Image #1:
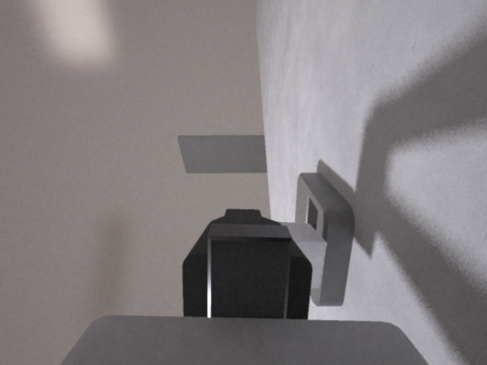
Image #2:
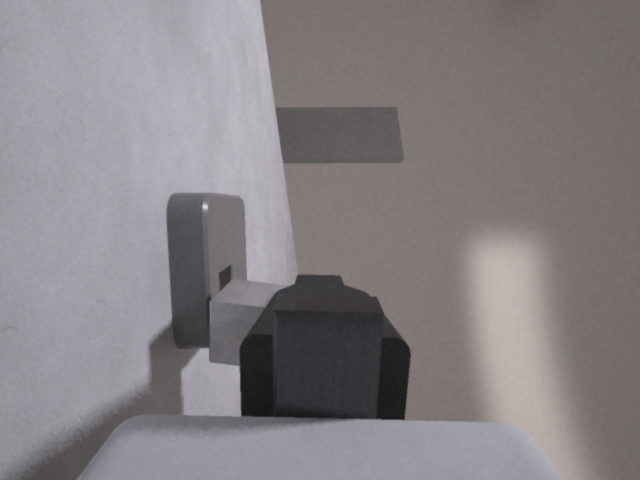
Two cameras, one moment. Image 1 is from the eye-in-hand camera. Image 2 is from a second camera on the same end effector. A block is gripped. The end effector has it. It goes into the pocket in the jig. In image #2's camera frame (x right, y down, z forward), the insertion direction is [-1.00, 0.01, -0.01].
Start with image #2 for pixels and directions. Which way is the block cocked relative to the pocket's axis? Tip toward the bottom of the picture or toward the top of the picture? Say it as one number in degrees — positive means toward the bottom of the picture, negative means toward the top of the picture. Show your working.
Tip at (220, 317)
10 mm back along its center line: (246, 320)
If it were straight, that would be at (246, 317)
The difference has a component of 3.3 px toward the bottom of the picture
At about 2.64 px/mm, that's 3.3 / 2.64 = 1.2 mm
Its back end leans asin(1.2 / 10) = 7° that way, so its tip points toward the top of the picture
Final answer: -7
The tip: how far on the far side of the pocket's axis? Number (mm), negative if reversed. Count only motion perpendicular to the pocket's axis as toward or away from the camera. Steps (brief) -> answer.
Image #2: tip at (220, 317), pocket at (227, 293)
Image #1: tip at (314, 253), pocket at (310, 220)
Let g be the gap along the axis, d the offset away from image #2's camera, and s the offset downward in image #2
s ≈ 10.2 mm
In image #2 it looks -2.2 mm out along the axis: 0.97 g + 0.24 d - 0.01 s = -2.2
In image #1 it looks 16.8 mm across the axis (down is positive): -0.69 d - 0.73 s = 16.8
Solving: g = 6.5 mm, d = -35.1 mm
Final answer: -35.1
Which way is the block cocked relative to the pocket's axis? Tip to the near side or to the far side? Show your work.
Tip at (220, 317)
10 mm back along its center line: (246, 320)
If it were straight, that would be at (246, 317)
The difference has a component of 0.3 px to the near side
At about 0.52 px/mm, that's 0.3 / 0.52 = 0.6 mm
Its back end leans asin(0.6 / 10) = 3° that way, so its tip points to the far side
Final answer: far side
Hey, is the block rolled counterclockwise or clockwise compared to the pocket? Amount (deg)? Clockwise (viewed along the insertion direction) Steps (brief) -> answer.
Across its tip, its midline runs from (220, 344) to (221, 290)
Matched to the pocket, that would run from (218, 345) to (222, 289)
So it's rolled about 7° counterclockwise
Final answer: 7 degrees counterclockwise
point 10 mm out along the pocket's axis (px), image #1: (295, 220)
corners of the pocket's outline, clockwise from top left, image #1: (308, 195), (317, 211), (314, 247), (305, 228)
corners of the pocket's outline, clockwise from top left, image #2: (219, 274), (232, 264), (233, 310), (221, 326)
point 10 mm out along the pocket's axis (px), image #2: (247, 293)
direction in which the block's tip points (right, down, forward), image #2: [-0.99, -0.11, 0.06]
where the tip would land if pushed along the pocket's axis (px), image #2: (203, 317)
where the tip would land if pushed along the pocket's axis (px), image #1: (327, 253)
